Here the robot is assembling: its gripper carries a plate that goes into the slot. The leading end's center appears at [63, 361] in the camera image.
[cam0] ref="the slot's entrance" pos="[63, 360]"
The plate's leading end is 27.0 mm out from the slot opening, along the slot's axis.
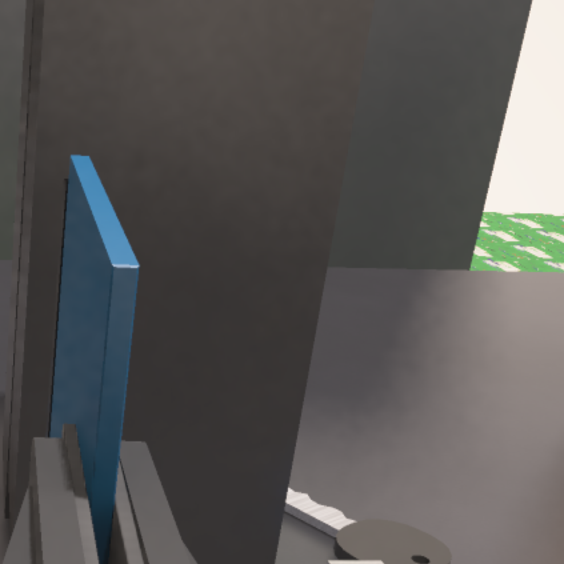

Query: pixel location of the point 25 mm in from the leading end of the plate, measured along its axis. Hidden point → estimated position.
[75, 426]
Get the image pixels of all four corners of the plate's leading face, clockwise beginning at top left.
[70, 155], [88, 156], [58, 537], [42, 537]
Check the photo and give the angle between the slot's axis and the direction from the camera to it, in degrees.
21
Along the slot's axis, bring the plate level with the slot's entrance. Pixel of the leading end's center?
[54, 308]
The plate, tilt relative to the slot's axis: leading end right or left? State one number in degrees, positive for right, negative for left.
0
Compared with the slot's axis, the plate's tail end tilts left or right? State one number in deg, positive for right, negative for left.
0
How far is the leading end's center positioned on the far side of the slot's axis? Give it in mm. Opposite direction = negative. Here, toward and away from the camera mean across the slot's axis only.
-10
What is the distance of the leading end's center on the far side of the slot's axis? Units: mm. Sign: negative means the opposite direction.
-10
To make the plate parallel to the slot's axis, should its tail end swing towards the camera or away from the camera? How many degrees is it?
0°
